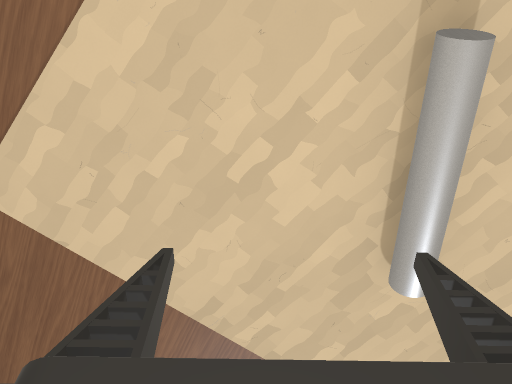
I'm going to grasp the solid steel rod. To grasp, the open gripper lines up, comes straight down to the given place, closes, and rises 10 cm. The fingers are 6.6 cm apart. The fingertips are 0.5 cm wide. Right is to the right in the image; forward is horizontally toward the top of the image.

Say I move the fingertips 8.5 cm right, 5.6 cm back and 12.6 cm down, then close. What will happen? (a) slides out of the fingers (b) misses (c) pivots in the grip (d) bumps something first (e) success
e

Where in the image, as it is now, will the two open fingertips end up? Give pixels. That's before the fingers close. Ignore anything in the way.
(367, 195) and (482, 197)

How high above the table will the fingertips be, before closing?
0.7 cm

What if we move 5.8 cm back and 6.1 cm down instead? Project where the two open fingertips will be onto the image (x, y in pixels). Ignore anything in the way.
(206, 272) and (353, 274)

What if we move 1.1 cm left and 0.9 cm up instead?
(124, 277) and (381, 281)

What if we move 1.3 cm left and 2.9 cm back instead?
(138, 330) and (354, 334)

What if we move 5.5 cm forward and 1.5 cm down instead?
(163, 37) and (436, 42)

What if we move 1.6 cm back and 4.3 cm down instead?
(195, 217) and (374, 220)

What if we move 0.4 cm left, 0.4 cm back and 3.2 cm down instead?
(177, 206) and (372, 210)

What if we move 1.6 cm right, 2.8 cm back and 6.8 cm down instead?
(241, 208) and (394, 211)
